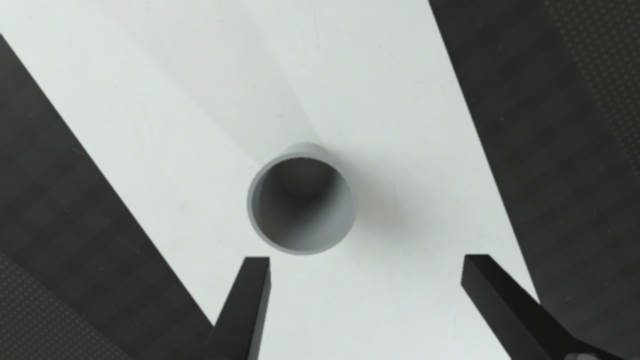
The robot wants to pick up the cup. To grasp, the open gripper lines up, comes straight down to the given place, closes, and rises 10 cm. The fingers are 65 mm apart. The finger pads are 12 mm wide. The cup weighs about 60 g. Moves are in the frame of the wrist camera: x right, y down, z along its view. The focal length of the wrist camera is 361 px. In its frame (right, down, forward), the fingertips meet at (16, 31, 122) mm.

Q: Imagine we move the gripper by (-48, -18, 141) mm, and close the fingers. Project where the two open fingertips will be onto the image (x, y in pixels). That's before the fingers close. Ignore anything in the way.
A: (231, 197) and (320, 197)

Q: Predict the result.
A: It's held firmly, and lifts cleanly.

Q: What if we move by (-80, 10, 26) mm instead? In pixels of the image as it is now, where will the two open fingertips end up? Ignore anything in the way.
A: (83, 280) and (243, 278)

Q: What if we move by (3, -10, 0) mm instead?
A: (280, 243) and (472, 241)
